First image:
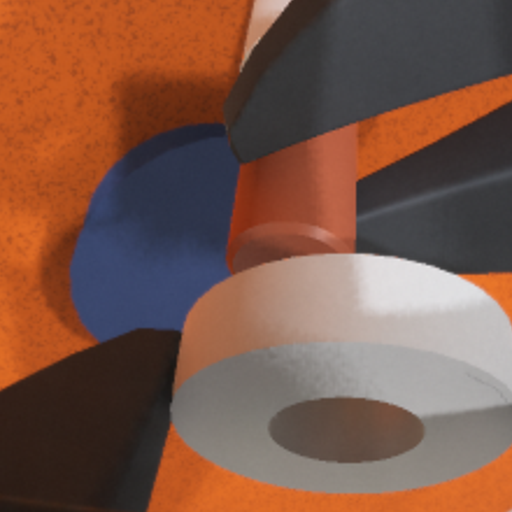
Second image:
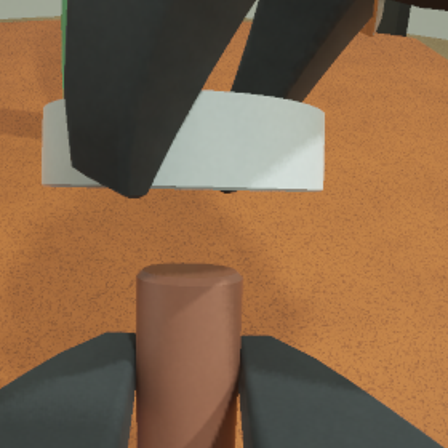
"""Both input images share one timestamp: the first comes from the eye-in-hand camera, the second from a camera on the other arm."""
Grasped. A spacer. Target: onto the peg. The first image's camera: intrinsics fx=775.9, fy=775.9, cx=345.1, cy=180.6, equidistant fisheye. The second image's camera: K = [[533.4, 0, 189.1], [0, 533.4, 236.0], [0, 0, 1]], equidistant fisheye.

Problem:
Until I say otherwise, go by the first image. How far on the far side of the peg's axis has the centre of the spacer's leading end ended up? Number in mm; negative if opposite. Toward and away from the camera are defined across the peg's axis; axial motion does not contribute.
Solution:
-1
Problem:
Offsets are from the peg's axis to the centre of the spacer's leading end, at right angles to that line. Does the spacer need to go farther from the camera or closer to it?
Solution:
Farther from the camera, by 1 mm.
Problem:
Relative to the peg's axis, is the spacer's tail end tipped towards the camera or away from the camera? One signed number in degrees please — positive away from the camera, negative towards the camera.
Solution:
0.1
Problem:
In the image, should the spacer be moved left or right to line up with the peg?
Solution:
Left
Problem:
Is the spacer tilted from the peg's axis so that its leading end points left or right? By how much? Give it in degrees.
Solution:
Left, 0.1°
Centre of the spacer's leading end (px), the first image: (348, 353)
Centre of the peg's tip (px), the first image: (289, 270)
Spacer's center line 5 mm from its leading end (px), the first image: (347, 395)
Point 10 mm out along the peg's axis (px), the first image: (283, 344)
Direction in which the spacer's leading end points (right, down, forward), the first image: [0.02, -0.72, 0.69]
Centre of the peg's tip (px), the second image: (189, 269)
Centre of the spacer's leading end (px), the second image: (182, 187)
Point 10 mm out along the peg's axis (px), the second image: (191, 197)
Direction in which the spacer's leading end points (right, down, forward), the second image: [-0.02, 0.99, 0.10]
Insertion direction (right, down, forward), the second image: [-0.02, 0.99, 0.10]
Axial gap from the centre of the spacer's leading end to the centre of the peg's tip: 11 mm
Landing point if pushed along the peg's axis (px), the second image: (180, 278)
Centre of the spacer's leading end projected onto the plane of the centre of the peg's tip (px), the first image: (350, 267)
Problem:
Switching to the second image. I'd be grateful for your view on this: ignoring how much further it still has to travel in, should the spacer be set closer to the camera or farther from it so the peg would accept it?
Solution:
farther
